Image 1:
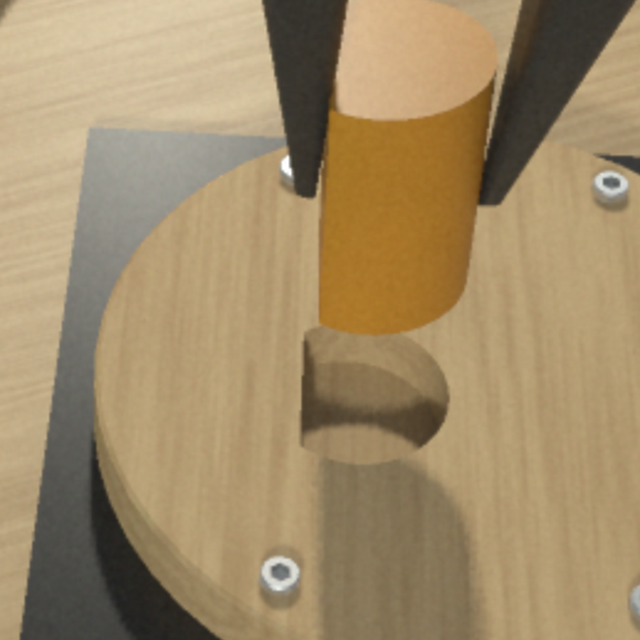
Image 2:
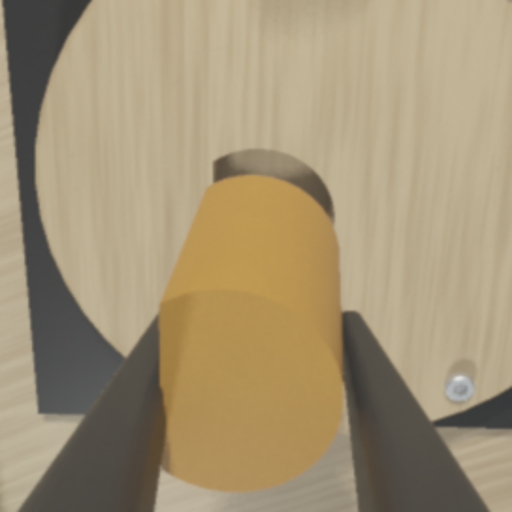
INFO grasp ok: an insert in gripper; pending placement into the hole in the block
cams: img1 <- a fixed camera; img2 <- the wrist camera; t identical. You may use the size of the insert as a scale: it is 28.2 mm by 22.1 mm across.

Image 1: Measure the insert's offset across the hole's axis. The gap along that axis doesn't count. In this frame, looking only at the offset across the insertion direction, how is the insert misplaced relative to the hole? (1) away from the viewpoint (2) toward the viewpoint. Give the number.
1
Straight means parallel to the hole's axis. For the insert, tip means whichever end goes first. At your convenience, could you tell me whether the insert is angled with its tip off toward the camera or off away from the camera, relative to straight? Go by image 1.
Toward
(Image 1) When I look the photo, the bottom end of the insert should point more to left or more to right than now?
left
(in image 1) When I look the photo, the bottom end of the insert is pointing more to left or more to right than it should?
right
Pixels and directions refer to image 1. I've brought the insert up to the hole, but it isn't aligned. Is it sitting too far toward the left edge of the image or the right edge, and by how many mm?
The left edge, 1.2 mm
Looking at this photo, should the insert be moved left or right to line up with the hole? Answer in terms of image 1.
It should be moved right.
